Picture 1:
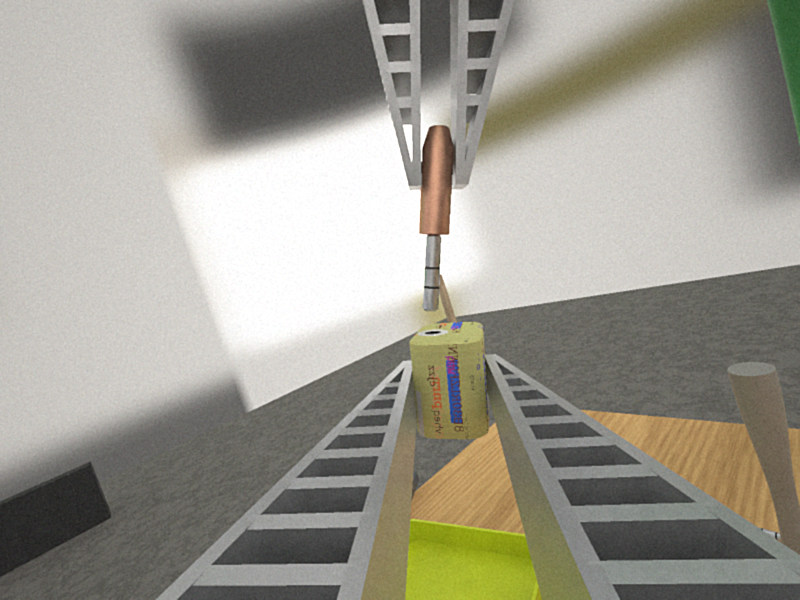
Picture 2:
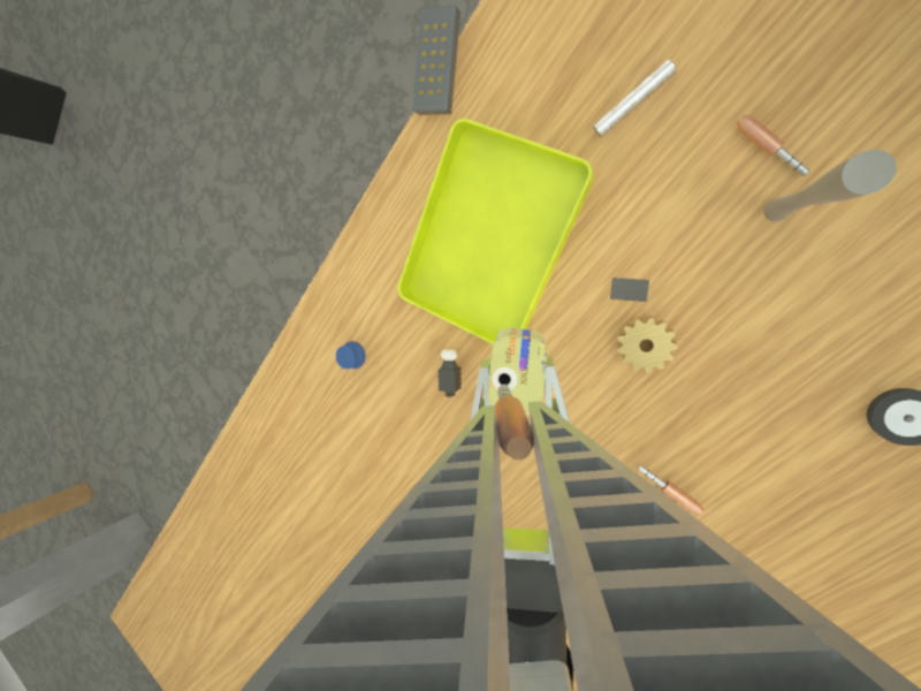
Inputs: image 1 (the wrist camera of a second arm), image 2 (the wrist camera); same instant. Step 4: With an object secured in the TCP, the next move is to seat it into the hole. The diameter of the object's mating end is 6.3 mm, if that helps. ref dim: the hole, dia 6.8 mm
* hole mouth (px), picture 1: (432, 332)
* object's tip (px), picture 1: (430, 310)
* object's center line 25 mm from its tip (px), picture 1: (433, 247)
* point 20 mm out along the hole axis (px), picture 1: (428, 284)
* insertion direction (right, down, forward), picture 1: [0.09, 0.99, 0.11]
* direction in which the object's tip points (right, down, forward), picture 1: [-0.04, 0.99, 0.11]
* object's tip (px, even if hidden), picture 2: (503, 390)
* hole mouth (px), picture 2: (504, 379)
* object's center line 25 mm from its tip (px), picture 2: (507, 406)
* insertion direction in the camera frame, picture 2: [0.16, -0.18, 0.97]
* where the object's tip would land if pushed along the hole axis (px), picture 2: (504, 385)
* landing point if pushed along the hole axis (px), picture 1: (432, 334)
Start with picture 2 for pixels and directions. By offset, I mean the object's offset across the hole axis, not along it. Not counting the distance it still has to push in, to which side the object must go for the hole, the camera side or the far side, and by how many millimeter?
To the camera side, 3.0 mm.
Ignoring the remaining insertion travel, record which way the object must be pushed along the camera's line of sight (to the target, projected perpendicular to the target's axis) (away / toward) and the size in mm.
Toward, 3.0 mm
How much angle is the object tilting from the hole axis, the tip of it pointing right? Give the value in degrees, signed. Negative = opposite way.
-7
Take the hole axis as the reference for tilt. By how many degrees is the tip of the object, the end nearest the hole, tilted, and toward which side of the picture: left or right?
7° to the left
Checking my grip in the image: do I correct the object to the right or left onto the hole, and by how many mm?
Left, 0.7 mm
